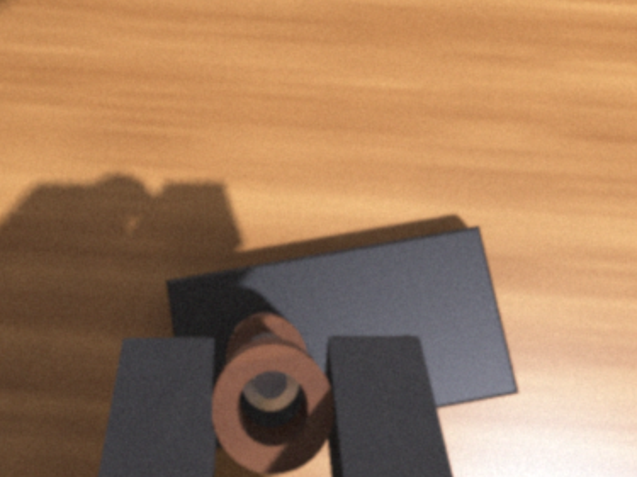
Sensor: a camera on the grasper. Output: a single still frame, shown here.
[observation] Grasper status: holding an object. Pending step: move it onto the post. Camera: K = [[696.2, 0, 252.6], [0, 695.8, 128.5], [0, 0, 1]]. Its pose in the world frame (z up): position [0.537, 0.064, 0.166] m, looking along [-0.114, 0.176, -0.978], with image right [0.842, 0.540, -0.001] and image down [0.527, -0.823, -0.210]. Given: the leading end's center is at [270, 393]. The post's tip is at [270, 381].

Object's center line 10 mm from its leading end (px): [272, 405]
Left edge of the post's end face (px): [254, 381]
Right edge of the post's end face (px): [287, 381]
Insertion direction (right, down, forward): [0.00, 0.21, 0.98]
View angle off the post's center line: 8°
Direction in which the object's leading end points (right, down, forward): [0.00, 0.21, 0.98]
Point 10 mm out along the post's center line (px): [272, 392]
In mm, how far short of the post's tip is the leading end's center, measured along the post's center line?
Unclear from nearly end-on: roughly 0 to 11 mm. A look from the side would settle it.
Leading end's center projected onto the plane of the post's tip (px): [270, 390]
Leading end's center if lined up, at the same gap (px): [270, 384]
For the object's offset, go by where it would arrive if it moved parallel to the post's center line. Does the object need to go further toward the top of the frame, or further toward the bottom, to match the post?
Further toward the top
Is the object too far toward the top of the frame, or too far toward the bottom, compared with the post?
Too far toward the bottom
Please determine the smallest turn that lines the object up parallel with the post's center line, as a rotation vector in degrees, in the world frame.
[0, 0, 0]
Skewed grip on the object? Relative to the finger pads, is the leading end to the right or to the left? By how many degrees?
0°
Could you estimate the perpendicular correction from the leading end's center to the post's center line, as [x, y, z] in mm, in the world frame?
[-0.7, 1.1, 0.0]
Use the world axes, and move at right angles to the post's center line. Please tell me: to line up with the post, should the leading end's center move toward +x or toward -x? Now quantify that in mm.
0.7 mm -x
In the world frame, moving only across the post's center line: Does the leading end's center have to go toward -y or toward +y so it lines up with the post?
+y
